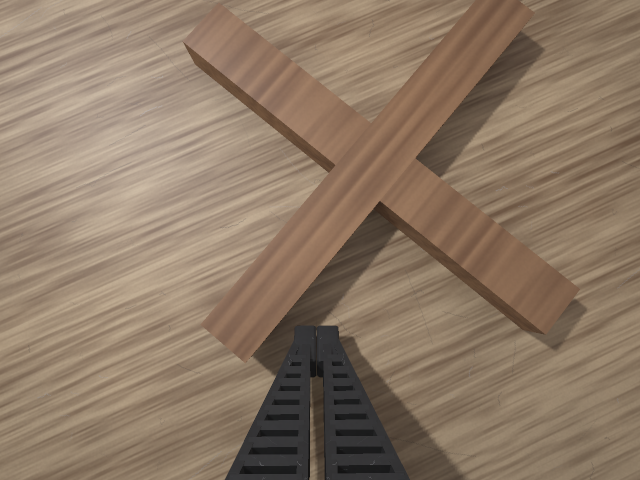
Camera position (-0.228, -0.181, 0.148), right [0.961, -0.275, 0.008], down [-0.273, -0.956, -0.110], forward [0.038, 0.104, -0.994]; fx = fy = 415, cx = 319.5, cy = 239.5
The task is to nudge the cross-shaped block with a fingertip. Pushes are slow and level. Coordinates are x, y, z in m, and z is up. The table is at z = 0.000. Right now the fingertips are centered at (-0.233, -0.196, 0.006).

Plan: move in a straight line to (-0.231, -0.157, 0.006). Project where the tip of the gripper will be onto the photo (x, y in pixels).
(290, 223)

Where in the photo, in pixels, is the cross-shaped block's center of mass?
(372, 167)

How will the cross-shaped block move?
It slides, and turns clockwise by about 15° (seen from above).

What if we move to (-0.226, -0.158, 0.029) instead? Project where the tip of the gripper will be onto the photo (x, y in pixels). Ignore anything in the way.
(301, 210)

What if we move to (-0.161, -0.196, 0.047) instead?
(596, 270)
